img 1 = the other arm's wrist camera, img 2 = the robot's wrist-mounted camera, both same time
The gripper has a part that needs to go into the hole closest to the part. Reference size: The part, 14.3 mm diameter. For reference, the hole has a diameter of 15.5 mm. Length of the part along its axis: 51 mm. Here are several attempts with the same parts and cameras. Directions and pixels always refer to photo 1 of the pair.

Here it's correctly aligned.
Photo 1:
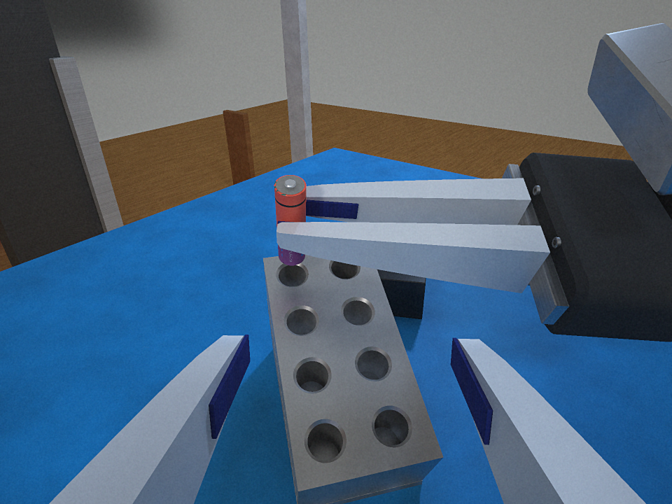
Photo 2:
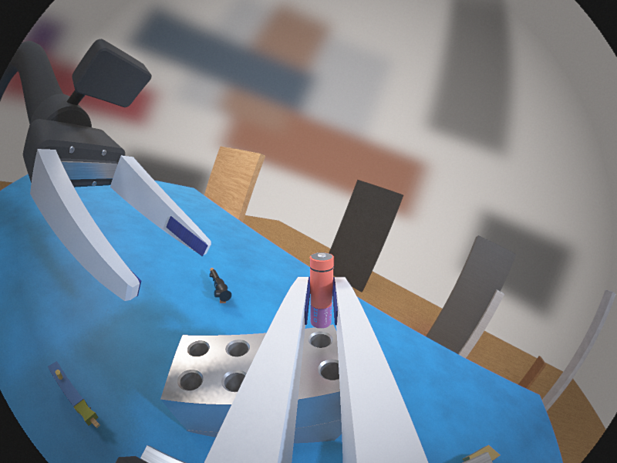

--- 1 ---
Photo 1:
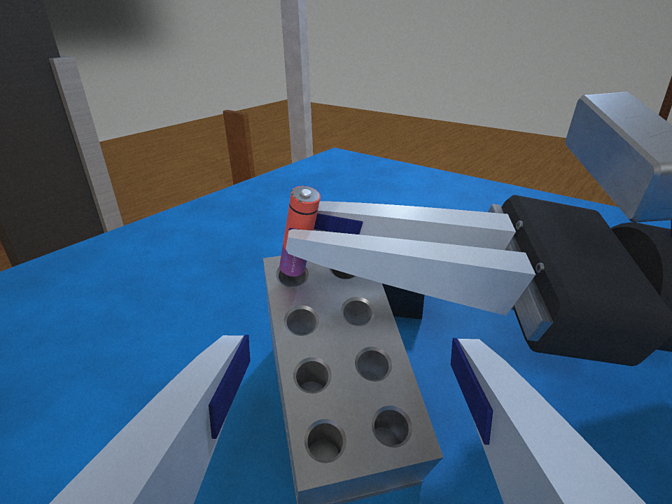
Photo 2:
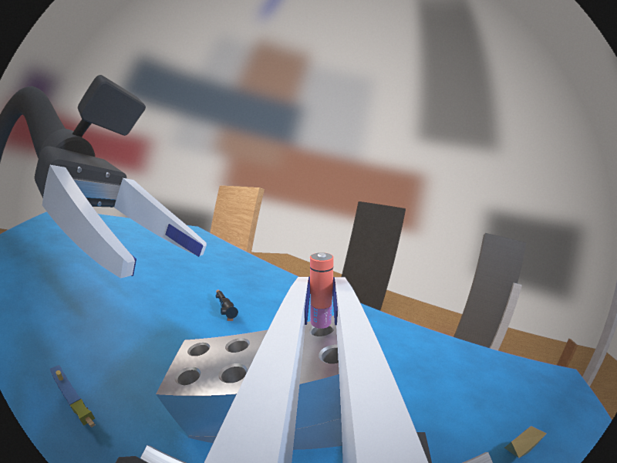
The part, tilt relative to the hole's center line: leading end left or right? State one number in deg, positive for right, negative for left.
-8.5
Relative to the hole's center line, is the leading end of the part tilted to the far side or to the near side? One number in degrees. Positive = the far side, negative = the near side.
-7.6

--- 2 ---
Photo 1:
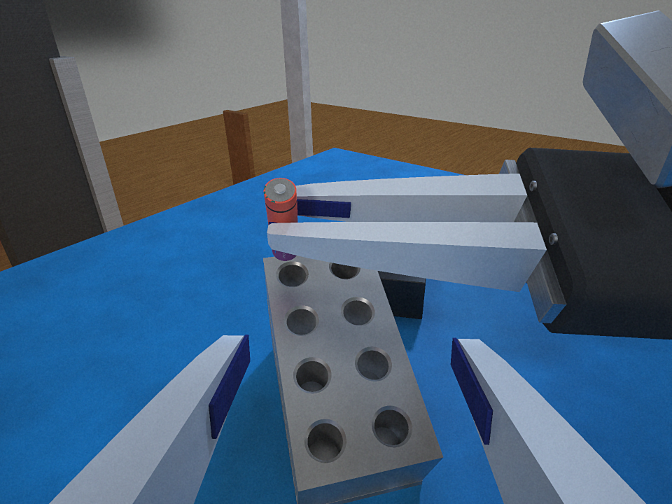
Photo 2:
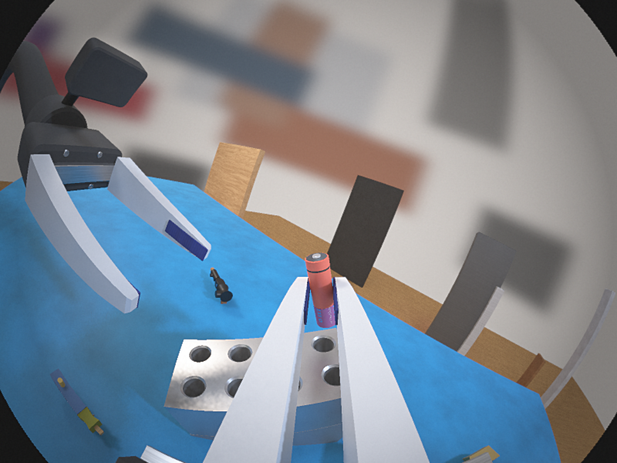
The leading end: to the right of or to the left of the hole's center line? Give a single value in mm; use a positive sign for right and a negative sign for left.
-3.2
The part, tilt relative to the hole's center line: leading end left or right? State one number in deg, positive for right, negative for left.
1.5
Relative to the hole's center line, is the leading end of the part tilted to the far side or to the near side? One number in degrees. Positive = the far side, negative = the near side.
8.3
